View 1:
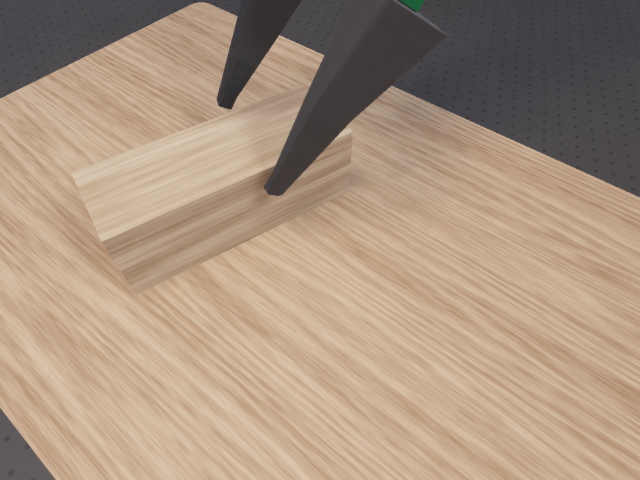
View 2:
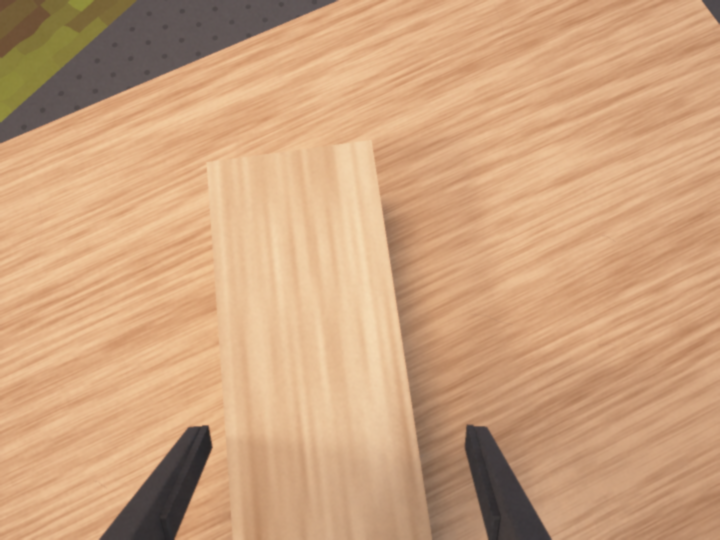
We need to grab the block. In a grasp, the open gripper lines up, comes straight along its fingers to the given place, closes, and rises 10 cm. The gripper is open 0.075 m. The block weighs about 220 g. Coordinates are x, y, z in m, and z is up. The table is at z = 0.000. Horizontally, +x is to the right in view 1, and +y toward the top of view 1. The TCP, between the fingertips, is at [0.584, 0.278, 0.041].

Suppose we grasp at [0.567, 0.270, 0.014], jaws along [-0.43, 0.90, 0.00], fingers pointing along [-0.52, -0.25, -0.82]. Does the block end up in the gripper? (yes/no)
yes
